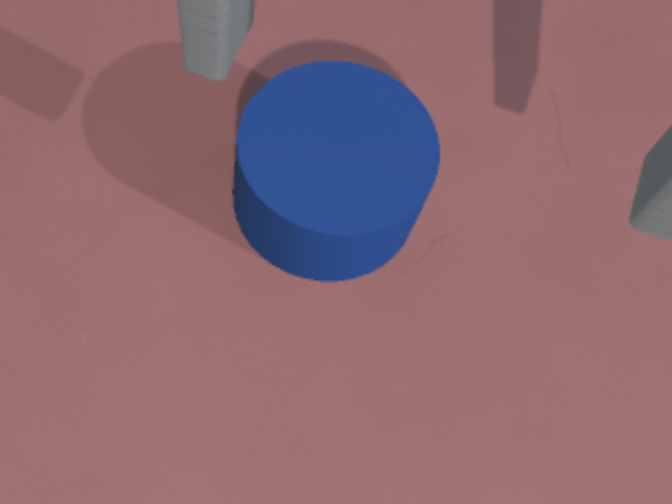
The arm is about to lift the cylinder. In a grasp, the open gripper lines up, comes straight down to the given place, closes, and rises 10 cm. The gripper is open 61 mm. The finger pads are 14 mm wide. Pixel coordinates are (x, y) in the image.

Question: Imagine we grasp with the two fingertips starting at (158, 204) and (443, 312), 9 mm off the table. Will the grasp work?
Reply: No.
